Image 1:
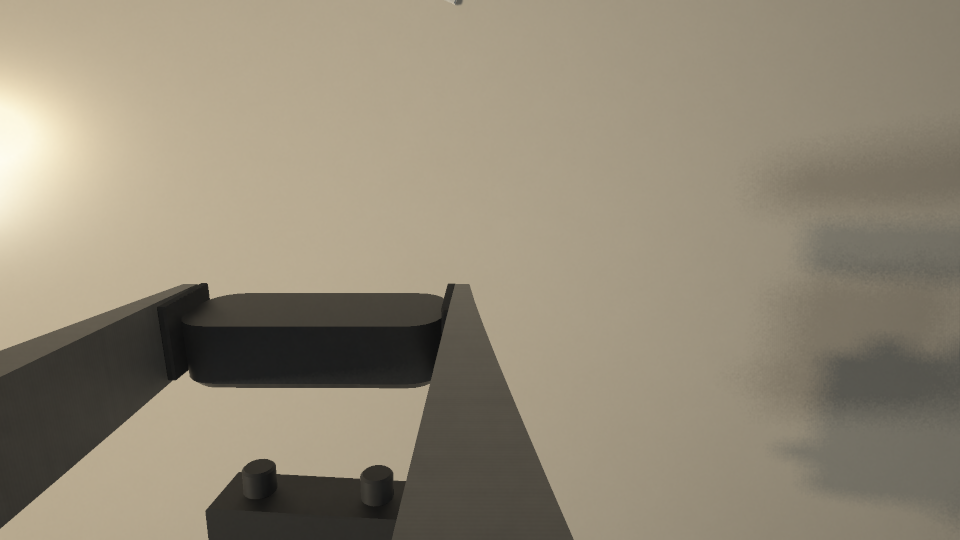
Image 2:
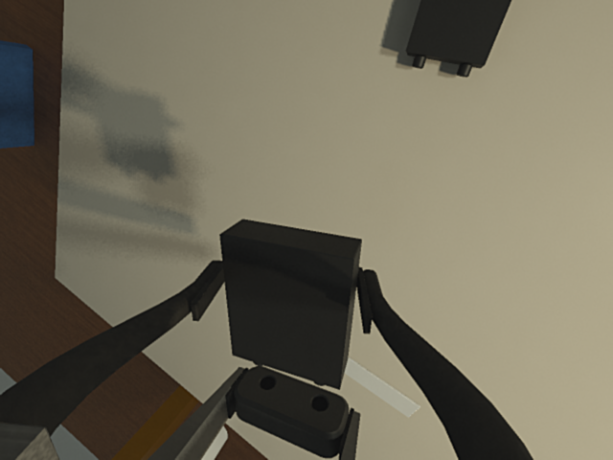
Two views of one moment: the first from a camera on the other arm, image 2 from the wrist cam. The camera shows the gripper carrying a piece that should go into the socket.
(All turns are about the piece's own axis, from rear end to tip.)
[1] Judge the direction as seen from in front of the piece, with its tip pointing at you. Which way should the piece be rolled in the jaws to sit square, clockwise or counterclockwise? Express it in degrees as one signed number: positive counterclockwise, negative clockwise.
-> -14.3
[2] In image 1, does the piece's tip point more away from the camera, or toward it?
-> Toward
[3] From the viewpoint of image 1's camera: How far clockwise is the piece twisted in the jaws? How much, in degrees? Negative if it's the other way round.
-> -14.3
